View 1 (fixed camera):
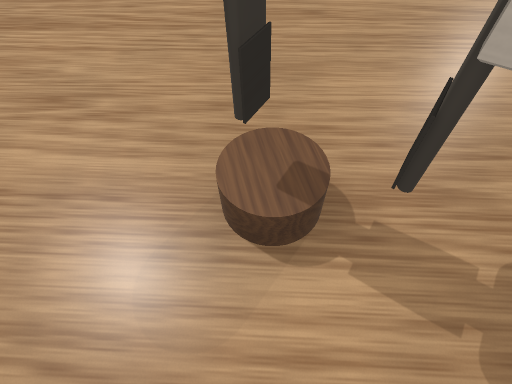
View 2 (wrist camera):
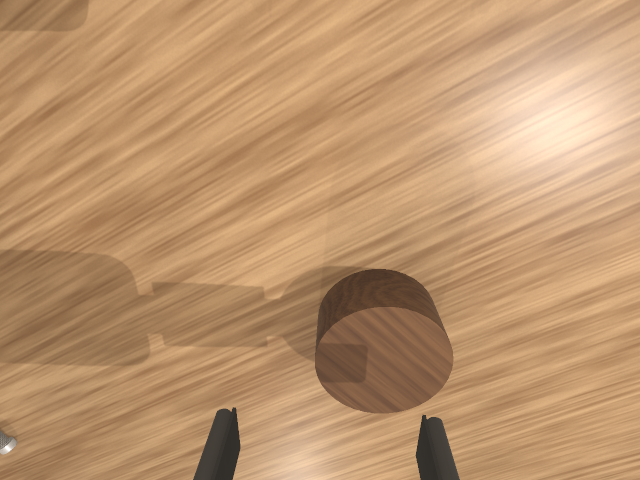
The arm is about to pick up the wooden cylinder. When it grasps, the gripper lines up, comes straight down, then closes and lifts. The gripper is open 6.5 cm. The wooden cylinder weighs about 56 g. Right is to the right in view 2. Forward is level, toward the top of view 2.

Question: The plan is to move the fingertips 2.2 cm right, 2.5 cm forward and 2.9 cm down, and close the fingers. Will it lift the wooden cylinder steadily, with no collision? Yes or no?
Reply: No

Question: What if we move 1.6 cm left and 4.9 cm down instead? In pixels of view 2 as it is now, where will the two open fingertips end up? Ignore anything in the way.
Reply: [229, 339] and [364, 343]

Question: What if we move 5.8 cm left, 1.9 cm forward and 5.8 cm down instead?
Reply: [145, 293] and [278, 297]

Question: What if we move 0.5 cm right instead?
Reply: [251, 428] and [432, 435]

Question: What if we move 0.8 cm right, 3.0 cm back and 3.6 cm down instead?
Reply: [278, 408] and [414, 413]
